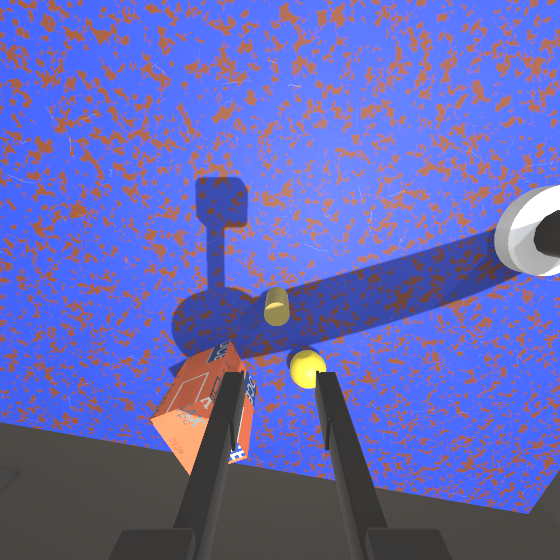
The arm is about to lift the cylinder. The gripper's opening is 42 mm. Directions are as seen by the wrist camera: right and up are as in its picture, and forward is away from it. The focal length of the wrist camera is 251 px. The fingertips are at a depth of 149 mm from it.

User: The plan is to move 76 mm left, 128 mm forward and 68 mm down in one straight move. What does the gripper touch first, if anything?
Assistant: The box

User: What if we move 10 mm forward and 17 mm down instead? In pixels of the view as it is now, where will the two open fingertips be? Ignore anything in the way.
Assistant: (246, 403) and (313, 403)

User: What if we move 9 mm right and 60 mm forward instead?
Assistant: (265, 353) and (316, 353)

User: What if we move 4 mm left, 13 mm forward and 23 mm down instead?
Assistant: (240, 409) and (305, 409)

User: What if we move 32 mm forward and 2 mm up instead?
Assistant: (250, 362) and (309, 362)
